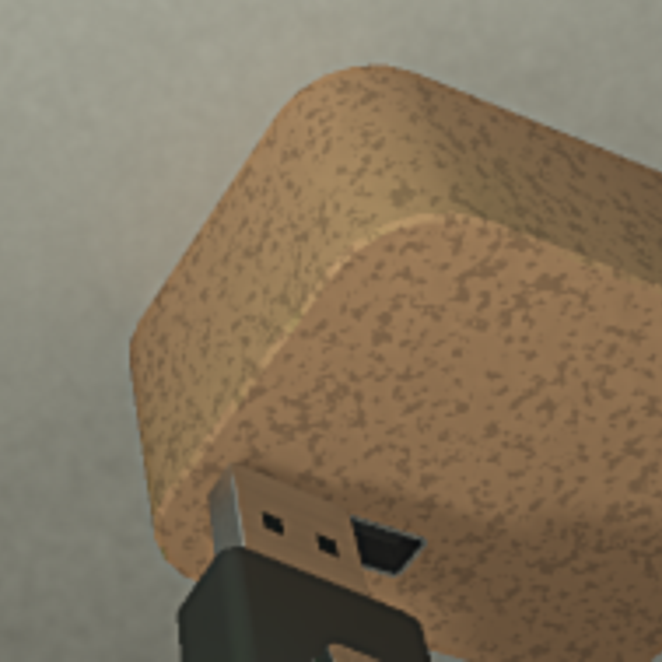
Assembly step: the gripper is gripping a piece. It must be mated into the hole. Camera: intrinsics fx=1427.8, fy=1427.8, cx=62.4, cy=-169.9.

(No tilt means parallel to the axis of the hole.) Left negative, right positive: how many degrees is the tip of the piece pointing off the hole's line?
2°

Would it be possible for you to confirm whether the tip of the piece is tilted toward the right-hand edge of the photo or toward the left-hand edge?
It is tilted toward the right-hand edge.

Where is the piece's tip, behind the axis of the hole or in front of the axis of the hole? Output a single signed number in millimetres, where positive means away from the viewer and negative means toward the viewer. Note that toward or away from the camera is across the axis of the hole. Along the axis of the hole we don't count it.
-9.9

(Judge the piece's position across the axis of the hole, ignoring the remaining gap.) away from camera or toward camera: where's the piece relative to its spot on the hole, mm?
toward camera, 9.9 mm

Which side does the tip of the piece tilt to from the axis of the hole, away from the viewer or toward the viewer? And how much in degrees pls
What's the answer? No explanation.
Away, 7°

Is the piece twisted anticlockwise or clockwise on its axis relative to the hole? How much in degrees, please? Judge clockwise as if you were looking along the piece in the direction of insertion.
0°
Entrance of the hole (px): (354, 541)
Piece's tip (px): (277, 501)
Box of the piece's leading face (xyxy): [205, 458, 349, 543]
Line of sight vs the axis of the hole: 54°
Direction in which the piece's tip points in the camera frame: [0.00, -0.33, 0.95]
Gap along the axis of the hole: 1.8 mm
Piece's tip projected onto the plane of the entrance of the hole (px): (273, 483)
